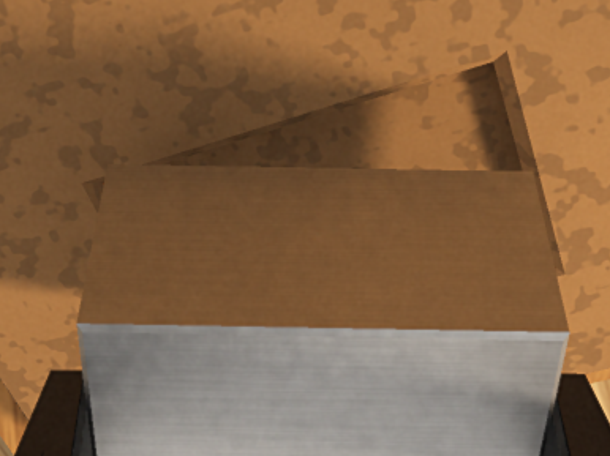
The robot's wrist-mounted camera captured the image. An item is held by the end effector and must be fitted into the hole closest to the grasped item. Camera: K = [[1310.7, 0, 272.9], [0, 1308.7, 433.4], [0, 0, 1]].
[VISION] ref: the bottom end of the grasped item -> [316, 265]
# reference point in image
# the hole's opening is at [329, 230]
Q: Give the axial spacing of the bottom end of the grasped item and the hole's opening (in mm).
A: 10 mm
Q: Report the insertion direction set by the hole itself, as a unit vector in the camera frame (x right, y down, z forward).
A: [0.02, -0.70, 0.72]
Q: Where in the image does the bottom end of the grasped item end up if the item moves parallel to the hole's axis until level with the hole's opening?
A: [315, 220]
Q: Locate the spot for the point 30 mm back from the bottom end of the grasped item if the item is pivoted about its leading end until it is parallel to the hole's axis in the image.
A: [317, 421]
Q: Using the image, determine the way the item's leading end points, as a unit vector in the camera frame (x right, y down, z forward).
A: [0.02, -0.70, 0.72]
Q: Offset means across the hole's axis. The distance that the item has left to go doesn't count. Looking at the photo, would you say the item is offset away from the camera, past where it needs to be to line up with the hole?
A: No
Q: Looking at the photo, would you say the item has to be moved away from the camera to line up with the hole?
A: Yes
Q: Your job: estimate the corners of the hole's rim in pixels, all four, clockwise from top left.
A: [101, 191], [494, 69], [548, 267], [192, 362]
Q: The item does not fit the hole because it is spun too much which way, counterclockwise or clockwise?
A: clockwise
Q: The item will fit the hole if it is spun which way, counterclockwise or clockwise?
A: counterclockwise
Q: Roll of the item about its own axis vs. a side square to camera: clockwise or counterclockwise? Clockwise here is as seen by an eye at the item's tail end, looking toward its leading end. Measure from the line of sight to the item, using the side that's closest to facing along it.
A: Clockwise
